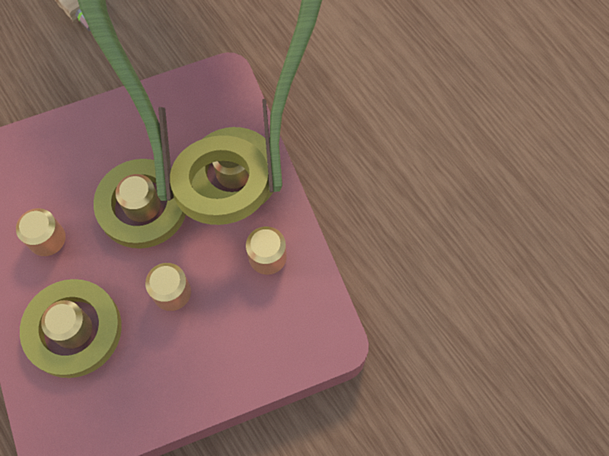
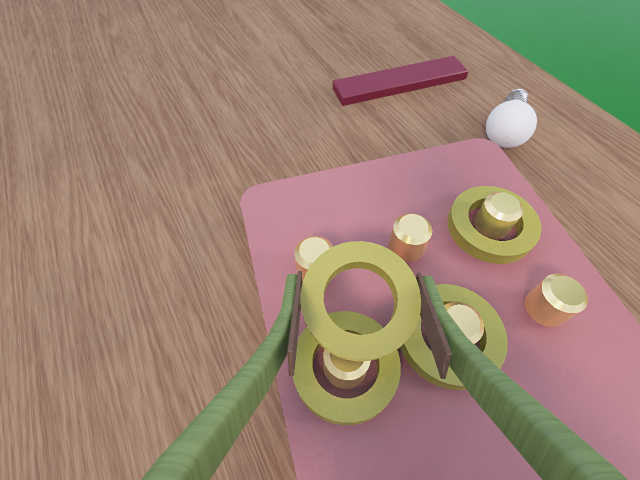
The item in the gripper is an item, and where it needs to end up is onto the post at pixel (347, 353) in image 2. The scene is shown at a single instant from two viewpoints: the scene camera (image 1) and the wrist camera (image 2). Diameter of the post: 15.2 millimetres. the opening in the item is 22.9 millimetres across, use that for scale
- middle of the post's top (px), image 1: (230, 155)
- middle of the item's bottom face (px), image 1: (221, 184)
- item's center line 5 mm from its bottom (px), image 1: (219, 176)
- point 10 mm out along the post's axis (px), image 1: (227, 143)
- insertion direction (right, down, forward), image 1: [0.01, 0.37, 0.93]
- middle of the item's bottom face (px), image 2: (358, 301)
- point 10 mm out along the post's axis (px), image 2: (349, 343)
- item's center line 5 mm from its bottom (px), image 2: (359, 298)
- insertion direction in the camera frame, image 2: [0.01, 0.55, 0.84]
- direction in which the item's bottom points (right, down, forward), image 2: [0.01, 0.38, 0.93]
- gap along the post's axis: 5.8 mm
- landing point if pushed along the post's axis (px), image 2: (357, 308)
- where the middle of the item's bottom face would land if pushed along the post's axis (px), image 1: (222, 190)
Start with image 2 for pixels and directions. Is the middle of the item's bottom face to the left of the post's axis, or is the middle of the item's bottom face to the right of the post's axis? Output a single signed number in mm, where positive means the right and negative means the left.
+0.4
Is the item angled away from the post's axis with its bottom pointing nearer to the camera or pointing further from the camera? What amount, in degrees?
11° further
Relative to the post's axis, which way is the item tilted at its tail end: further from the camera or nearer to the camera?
nearer
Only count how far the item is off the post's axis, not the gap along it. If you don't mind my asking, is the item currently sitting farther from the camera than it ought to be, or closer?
farther
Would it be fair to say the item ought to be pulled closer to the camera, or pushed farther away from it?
pulled
